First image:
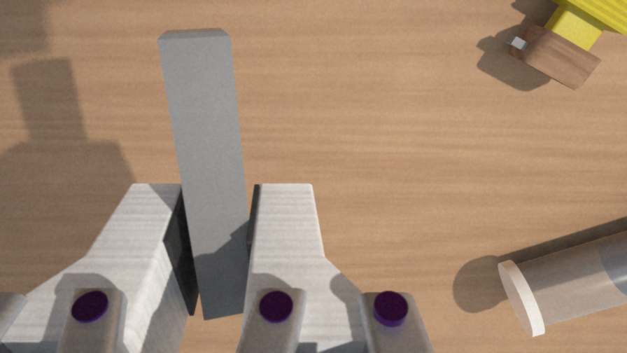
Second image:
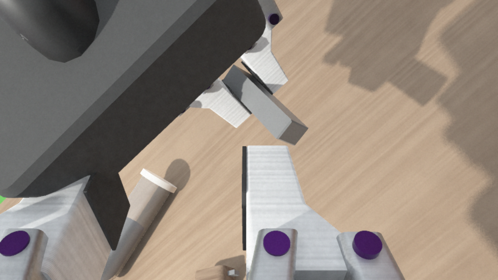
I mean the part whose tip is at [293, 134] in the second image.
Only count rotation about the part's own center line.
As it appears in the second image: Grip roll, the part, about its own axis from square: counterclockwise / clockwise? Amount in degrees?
14° counterclockwise
